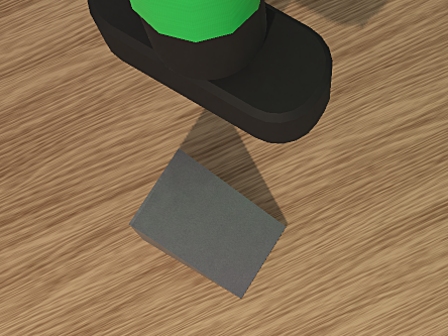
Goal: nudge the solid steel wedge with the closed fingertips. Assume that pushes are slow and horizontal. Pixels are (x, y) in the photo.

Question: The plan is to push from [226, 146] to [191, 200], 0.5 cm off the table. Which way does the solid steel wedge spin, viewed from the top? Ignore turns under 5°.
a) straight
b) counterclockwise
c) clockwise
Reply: b
